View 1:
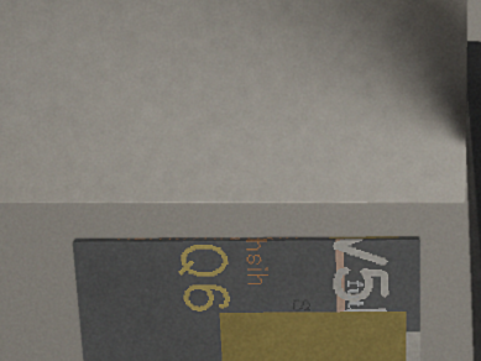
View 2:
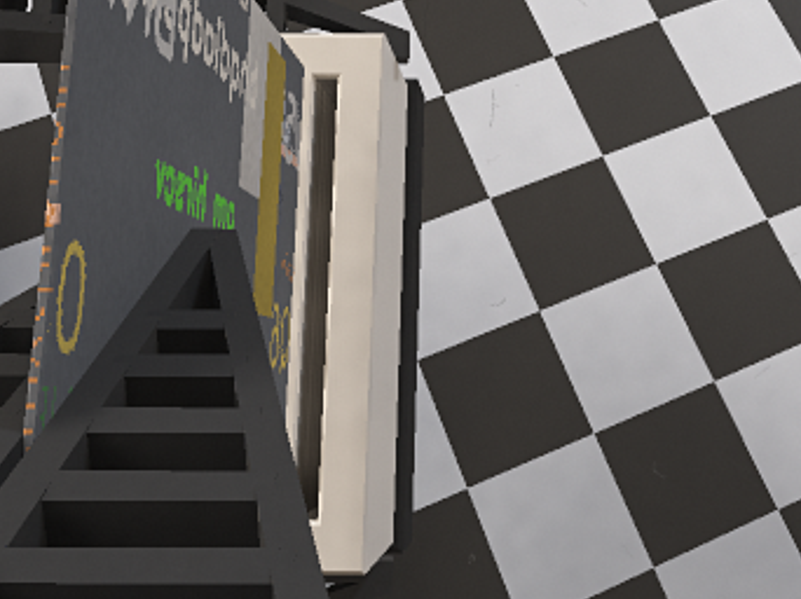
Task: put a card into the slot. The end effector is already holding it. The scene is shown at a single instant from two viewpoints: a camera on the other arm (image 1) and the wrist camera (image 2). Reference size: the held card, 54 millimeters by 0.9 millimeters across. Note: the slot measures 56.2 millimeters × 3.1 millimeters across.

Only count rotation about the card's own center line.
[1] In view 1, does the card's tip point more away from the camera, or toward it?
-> Toward
